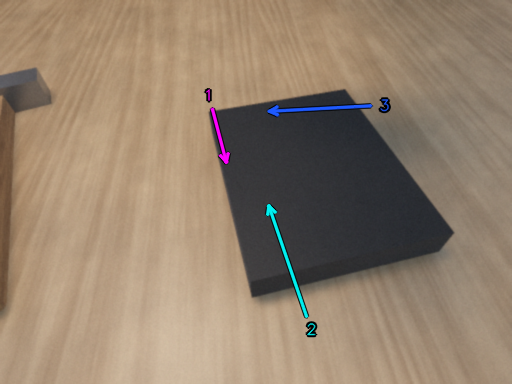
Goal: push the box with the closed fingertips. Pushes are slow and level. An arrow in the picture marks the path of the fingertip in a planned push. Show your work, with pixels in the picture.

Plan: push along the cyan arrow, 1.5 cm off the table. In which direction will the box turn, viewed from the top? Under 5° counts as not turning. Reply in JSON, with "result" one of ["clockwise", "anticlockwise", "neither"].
Center of mass: (308, 171)
Path: (306, 316) to (268, 205)
Looking along the push, its line passes 3.5 cm left of the center of mass.
Pushing on the left turns it clockwise.
Answer: {"result": "clockwise"}
